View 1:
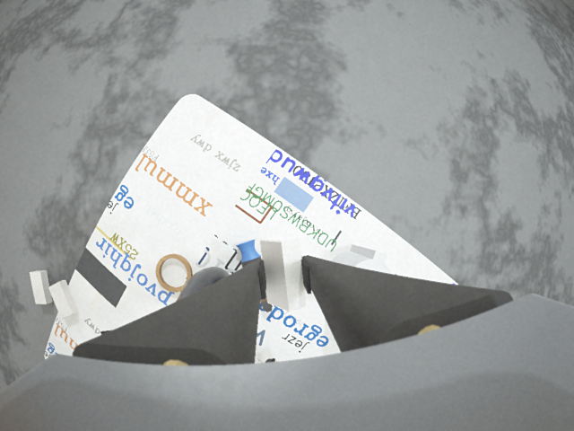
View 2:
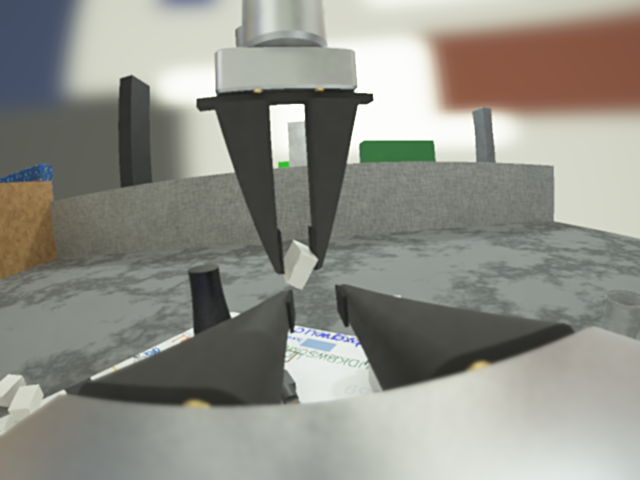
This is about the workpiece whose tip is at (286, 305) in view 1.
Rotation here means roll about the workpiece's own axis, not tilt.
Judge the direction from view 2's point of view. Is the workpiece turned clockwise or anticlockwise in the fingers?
Clockwise
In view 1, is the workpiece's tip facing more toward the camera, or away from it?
Away
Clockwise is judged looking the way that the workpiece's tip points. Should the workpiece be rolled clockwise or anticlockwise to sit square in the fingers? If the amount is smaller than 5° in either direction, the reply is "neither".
Clockwise
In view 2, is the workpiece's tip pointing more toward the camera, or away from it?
Toward
